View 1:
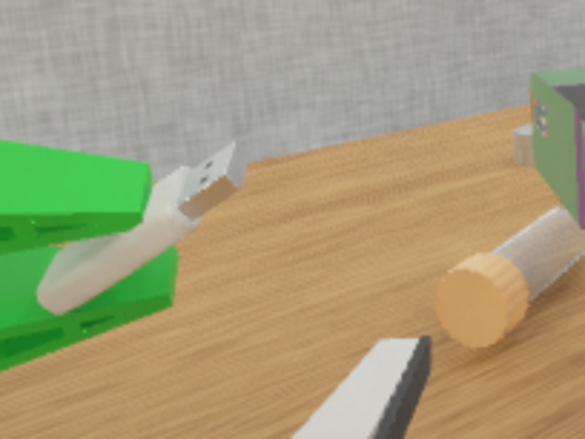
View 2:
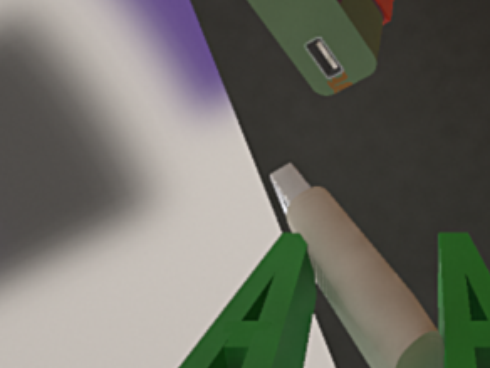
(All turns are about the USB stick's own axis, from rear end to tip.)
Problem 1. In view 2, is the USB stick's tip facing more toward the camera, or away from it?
away

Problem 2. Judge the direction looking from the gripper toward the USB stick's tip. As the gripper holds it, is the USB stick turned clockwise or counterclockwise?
counterclockwise

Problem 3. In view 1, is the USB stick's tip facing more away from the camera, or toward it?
toward
